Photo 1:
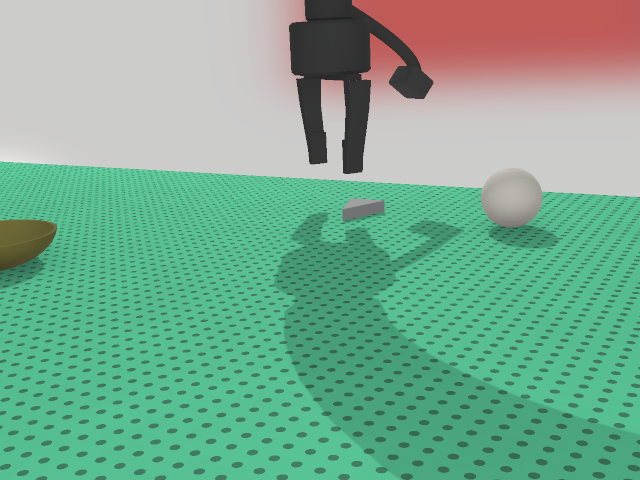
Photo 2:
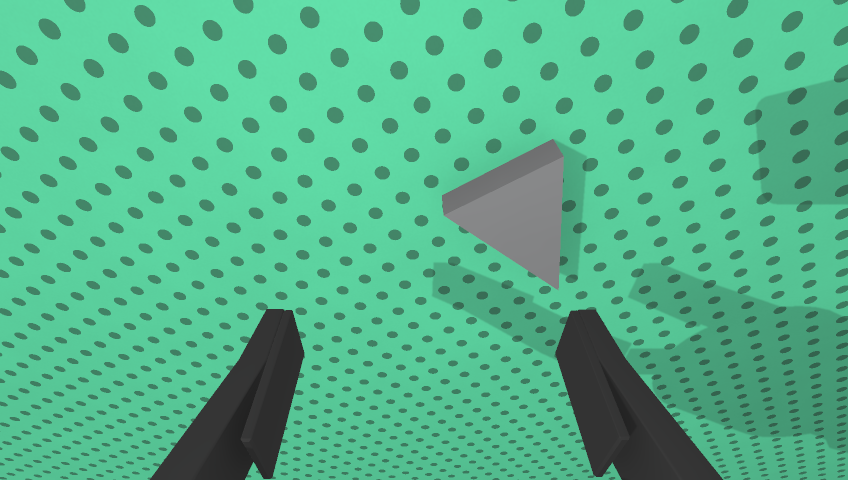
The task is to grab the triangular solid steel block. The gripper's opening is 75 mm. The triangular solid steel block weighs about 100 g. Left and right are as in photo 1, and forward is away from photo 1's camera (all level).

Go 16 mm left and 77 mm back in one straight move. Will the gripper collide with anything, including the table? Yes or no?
No
